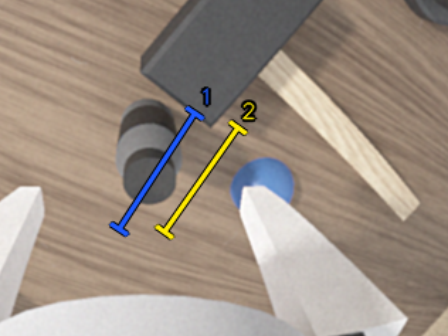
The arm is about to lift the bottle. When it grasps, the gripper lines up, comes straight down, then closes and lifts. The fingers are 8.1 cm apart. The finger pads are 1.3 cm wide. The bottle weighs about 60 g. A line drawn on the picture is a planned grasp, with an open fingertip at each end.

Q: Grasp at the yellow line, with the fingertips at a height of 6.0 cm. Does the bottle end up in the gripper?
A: No.
